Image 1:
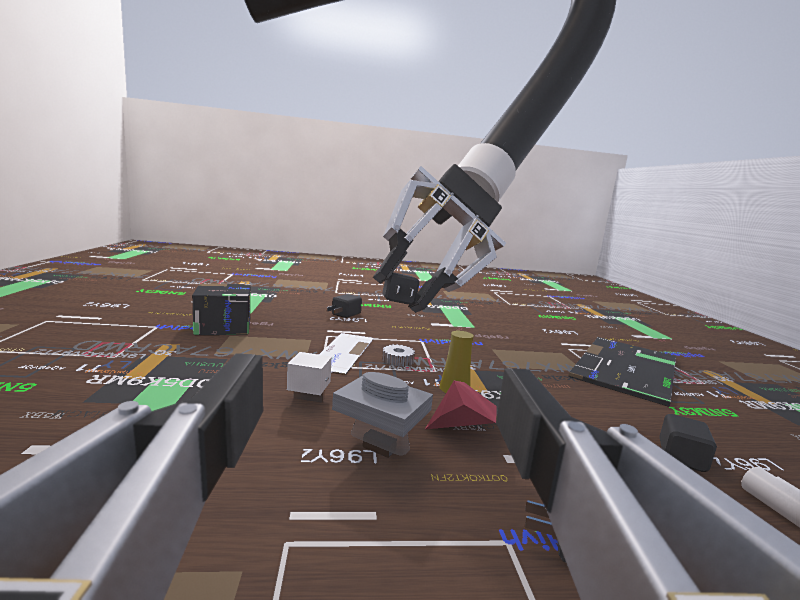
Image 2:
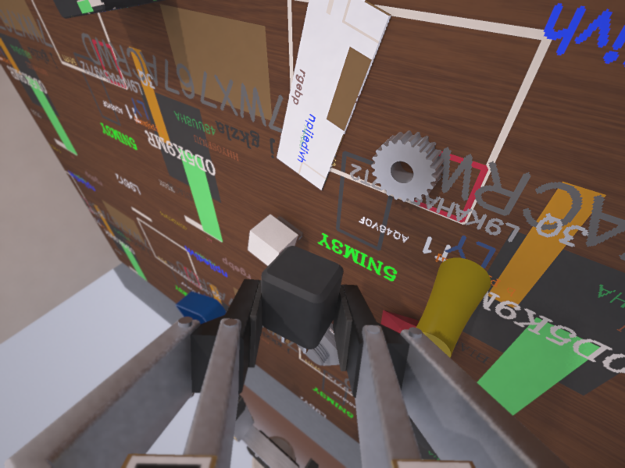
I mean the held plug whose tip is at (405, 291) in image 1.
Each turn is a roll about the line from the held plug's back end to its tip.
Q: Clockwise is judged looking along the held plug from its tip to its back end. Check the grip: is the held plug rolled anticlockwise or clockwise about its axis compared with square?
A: Anticlockwise
